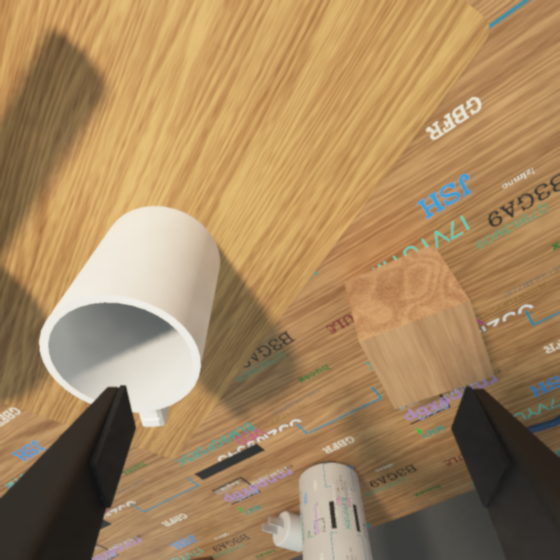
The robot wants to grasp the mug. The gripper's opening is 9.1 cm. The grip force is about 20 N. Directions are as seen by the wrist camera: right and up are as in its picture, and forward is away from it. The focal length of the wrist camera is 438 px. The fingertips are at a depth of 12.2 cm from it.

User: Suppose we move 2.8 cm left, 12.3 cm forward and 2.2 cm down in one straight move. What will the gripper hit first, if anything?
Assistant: The mug
